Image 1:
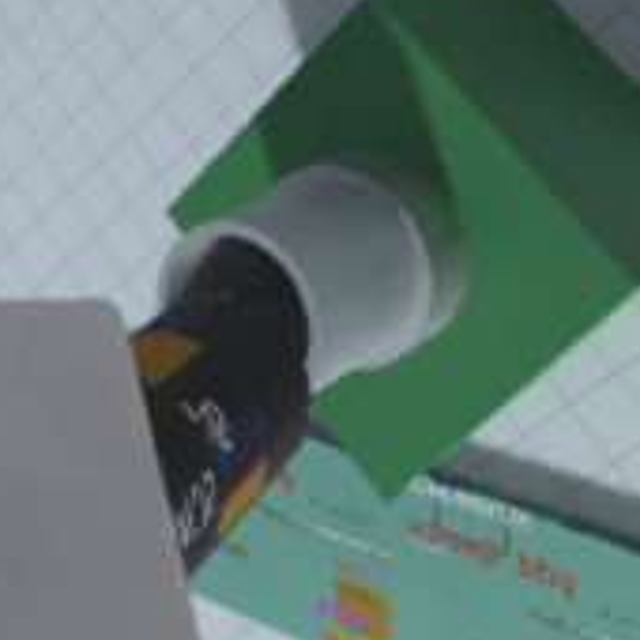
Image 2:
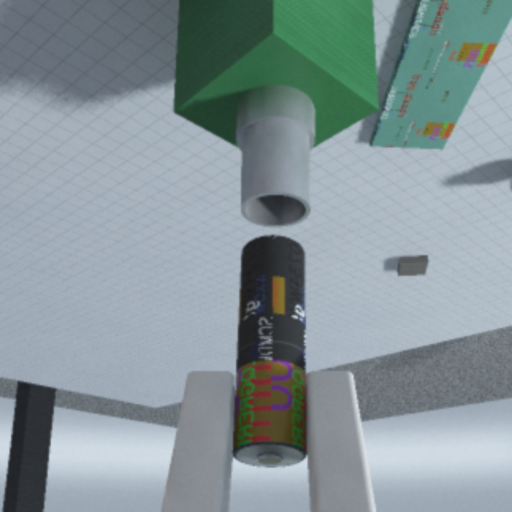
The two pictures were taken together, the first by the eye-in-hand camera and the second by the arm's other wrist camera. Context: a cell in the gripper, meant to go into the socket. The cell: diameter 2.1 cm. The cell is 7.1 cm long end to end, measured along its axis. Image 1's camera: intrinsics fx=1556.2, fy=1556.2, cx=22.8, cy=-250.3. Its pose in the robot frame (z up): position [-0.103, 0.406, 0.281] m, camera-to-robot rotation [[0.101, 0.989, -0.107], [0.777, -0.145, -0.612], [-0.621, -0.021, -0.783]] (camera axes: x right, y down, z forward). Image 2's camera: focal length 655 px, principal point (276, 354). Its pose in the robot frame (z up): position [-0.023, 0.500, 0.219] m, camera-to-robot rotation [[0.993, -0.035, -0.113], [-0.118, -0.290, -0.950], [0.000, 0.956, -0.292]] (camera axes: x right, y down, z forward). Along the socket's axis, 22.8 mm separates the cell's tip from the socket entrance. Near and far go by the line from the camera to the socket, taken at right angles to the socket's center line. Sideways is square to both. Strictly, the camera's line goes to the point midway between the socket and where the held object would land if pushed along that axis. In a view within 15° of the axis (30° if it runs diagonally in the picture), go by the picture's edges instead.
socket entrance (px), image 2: (275, 210)
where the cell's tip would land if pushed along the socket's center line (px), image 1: (318, 331)
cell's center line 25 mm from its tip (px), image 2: (272, 318)
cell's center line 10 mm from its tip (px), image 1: (193, 414)
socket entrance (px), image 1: (235, 318)
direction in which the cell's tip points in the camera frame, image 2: [0.01, -0.88, 0.47]
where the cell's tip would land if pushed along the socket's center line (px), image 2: (273, 192)
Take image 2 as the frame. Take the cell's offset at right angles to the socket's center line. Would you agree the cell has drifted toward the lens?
Yes
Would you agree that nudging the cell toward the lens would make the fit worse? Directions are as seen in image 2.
Yes
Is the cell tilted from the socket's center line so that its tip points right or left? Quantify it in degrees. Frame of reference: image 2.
1° right
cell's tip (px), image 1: (224, 385)
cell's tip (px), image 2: (273, 254)
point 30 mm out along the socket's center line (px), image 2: (275, 288)
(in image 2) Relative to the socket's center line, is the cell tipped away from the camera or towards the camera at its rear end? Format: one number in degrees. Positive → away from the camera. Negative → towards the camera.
-11
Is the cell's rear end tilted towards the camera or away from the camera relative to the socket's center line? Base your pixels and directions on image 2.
towards
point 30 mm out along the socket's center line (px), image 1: (103, 387)
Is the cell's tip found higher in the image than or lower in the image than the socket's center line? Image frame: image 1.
lower
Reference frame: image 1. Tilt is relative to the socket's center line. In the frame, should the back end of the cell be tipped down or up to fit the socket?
up
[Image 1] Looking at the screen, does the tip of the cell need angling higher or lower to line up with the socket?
Lower
